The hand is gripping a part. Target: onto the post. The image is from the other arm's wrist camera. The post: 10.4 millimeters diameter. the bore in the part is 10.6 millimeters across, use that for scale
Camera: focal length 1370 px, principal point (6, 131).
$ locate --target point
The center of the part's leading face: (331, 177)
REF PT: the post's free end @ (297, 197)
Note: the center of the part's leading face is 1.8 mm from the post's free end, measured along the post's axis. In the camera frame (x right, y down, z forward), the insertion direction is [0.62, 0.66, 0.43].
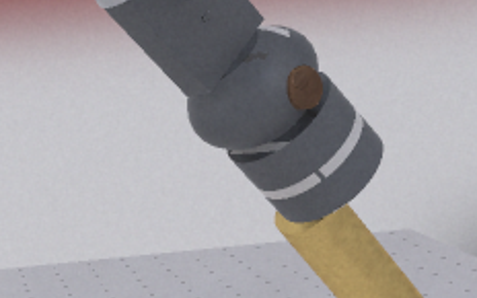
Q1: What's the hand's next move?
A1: Swing the part's rear end 2° right and 7° towards the camera, pivoting on its leading end. Move the part 0.0057 m left and 0.0037 m away from the camera. Then guide it straight on.

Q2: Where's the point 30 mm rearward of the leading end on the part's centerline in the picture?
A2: (203, 32)

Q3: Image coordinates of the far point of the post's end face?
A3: (289, 188)

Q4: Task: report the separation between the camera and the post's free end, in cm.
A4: 20.8 cm

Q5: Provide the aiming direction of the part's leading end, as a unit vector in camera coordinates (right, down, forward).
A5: [0.66, 0.68, 0.31]

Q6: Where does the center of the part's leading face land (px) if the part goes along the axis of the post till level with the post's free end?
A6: (337, 185)

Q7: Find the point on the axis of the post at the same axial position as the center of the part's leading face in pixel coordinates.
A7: (291, 190)

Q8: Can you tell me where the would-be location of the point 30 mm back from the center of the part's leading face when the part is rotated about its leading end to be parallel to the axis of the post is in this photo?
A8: (216, 35)

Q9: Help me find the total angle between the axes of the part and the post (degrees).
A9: 8°
